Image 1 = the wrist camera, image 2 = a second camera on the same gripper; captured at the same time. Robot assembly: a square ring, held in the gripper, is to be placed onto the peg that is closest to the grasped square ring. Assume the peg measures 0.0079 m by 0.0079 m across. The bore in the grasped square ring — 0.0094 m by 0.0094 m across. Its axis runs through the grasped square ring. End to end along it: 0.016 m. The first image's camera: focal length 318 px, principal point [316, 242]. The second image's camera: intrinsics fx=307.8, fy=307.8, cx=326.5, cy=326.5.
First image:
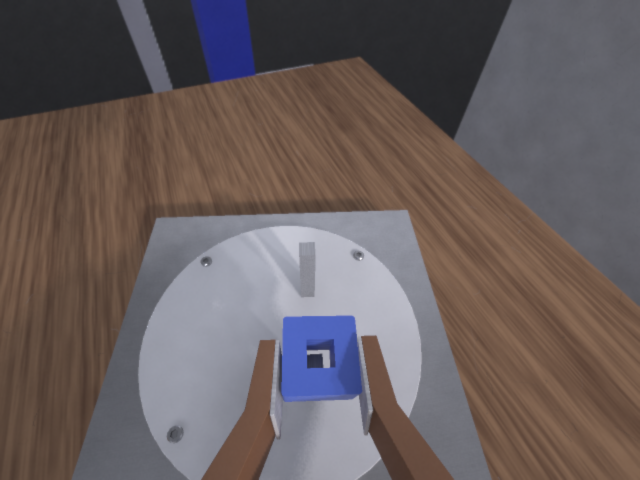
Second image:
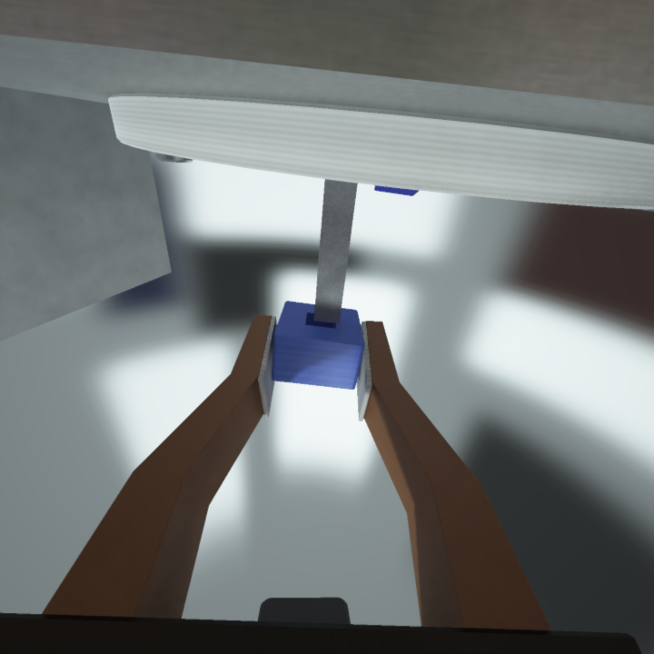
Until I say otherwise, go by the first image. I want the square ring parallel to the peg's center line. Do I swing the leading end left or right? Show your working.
Leading end at [317, 363]
10 mm back along its center line: [319, 357]
If it were straight, that would be at [318, 354]
The difference has a component of 1.5 px right
At about 2.84 px/mm, that's 1.5 / 2.84 = 0.5 mm
Its back end leans asin(0.5 / 10) = 3° that way, so its leading end points left
Answer: right

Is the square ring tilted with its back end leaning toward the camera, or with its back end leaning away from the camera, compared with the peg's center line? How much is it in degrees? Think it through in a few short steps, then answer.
If it were straight, the square ring would be seen about 16° from end-on
It's seen about 12° from end-on
Its back end leans 16 - 12 = 4° toward the camera, so its leading end points away from the camera
Answer: toward, 4°

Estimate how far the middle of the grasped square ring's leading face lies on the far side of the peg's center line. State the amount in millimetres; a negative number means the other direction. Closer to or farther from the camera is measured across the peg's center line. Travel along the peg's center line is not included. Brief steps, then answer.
The first image: leading end at [317, 363], peg at [312, 364]
The second image: leading end at [321, 320], peg at [327, 315]
Let g be the gap along the axis, d the offset away from the first image's camera, and s the offset to the right in the first image
s ≈ 1.7 mm
In the first image it looks 0.6 mm out along the axis: 0.28 g + 0.96 d - 0.02 s = 0.6
In the second image it looks 1.6 mm out along the axis: 0.87 g - 0.48 d + 0.06 s = 1.6
Solving: g = 1.8 mm, d = 0.1 mm
Answer: 0.1
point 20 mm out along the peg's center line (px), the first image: [313, 346]
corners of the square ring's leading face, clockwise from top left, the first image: [283, 329], [348, 328], [354, 399], [282, 402]
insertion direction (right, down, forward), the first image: [-0.02, 0.60, 0.80]
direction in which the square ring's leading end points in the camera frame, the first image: [-0.07, 0.53, 0.85]
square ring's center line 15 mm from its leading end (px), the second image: [315, 360]
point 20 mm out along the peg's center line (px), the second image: [321, 365]
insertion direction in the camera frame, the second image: [0.09, -0.85, -0.52]
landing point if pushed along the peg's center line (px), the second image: [321, 315]
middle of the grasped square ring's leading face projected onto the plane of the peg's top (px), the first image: [317, 364]

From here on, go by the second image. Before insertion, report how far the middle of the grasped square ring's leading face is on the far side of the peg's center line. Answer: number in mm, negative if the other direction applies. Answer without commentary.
-0.1
